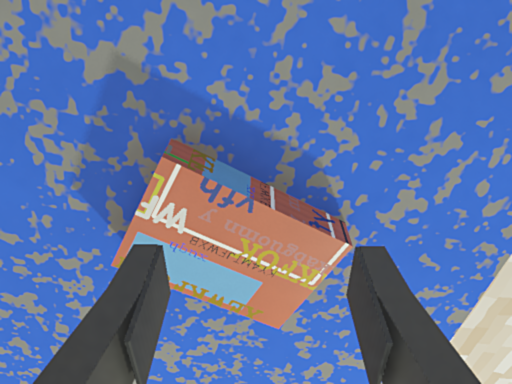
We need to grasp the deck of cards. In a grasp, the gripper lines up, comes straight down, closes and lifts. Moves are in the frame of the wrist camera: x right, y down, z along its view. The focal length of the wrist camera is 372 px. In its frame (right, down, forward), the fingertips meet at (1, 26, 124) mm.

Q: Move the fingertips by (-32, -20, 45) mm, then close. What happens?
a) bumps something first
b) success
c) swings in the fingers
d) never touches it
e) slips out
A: a
